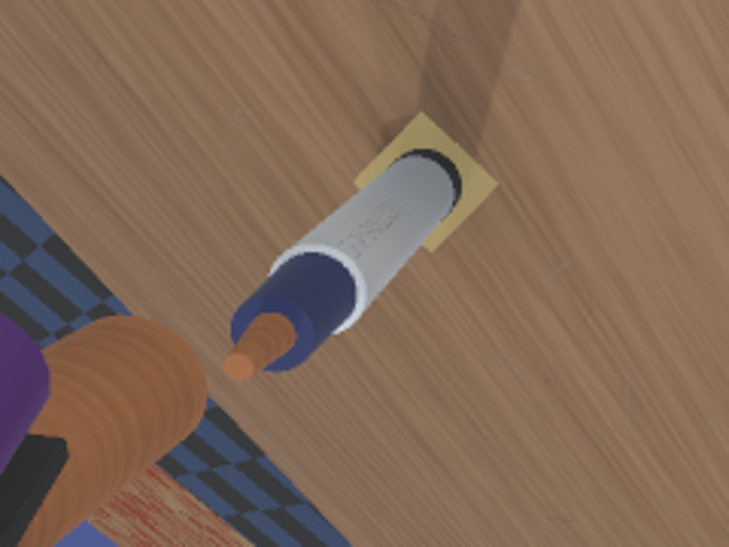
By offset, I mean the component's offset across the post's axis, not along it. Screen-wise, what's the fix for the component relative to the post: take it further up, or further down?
Take it further down on the screen.
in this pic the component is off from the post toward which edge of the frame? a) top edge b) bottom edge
a
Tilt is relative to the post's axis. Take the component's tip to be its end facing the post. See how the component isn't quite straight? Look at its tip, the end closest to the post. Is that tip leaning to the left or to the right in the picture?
Right
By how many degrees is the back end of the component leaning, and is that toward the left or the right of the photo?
4°, toward the left.
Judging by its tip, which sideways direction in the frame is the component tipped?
Right
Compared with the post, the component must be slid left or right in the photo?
Right
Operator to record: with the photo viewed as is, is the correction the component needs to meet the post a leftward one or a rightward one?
Rightward
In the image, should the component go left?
No
